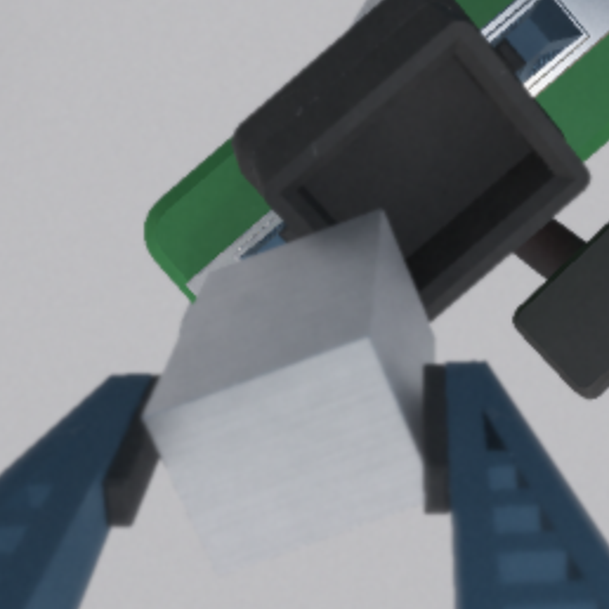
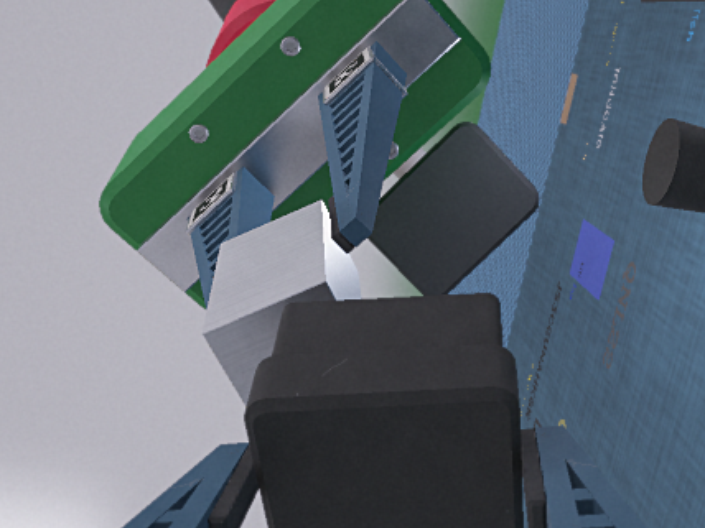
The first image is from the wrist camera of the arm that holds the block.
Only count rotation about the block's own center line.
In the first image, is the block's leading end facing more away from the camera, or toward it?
away
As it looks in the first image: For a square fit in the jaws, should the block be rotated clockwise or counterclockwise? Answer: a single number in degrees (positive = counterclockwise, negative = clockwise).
-19
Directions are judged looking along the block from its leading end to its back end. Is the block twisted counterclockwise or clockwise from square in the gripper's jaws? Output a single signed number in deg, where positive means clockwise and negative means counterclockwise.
19
